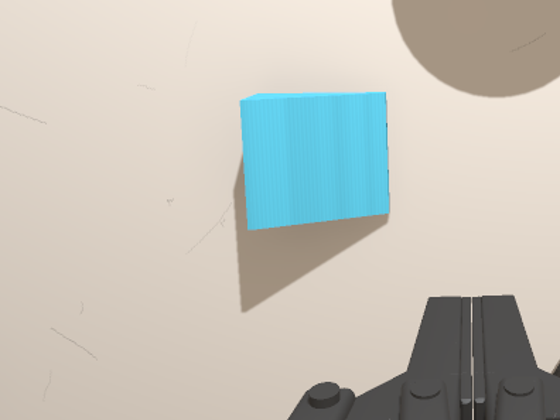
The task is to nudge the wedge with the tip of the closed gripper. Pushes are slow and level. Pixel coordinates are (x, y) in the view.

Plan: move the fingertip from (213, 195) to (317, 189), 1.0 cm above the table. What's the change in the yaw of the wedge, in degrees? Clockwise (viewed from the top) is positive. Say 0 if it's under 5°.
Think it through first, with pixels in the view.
In the view, it goes mostly right.
The center of mass is at (303, 157).
The push's line passes below the center of mass.
Pushing right, below the center of mass, turns it counterclockwise.
Answer: -35
